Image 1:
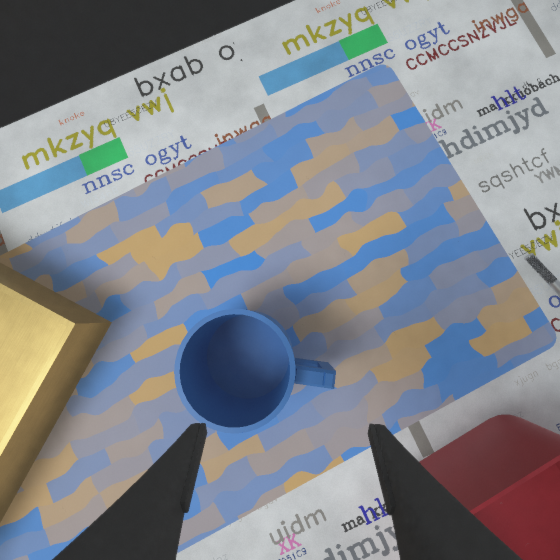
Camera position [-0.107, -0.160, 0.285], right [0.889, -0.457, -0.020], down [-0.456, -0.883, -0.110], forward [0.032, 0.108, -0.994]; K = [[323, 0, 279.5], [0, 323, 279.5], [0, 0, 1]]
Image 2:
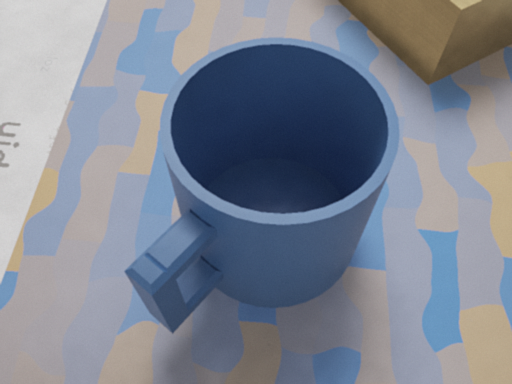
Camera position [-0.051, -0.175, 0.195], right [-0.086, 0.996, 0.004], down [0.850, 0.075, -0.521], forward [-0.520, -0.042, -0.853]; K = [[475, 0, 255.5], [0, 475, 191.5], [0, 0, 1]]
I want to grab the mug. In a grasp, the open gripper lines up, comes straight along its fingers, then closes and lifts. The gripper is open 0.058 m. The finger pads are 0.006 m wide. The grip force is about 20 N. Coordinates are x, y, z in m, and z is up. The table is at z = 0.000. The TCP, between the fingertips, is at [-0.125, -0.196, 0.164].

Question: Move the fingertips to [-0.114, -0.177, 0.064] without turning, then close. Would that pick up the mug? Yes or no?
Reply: Yes
